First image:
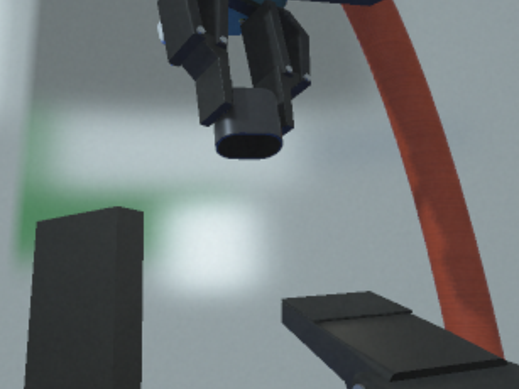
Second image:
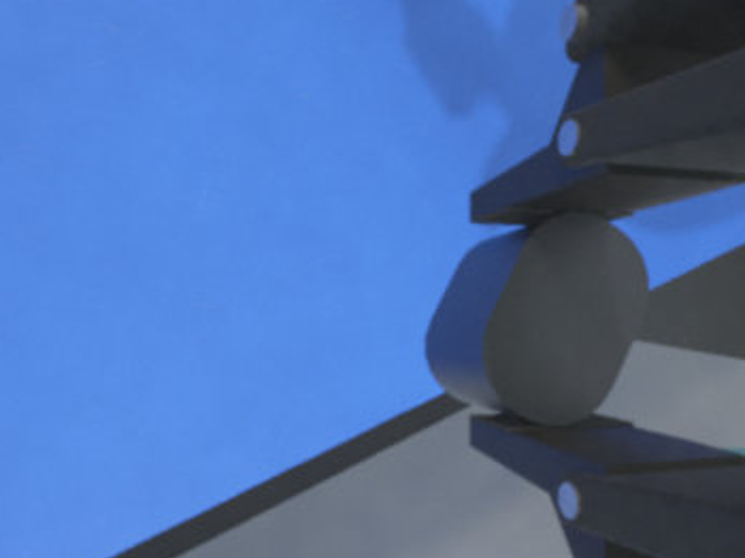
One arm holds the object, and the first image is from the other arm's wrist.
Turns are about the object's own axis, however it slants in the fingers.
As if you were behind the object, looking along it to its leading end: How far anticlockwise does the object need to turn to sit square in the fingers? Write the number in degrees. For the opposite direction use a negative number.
27.9
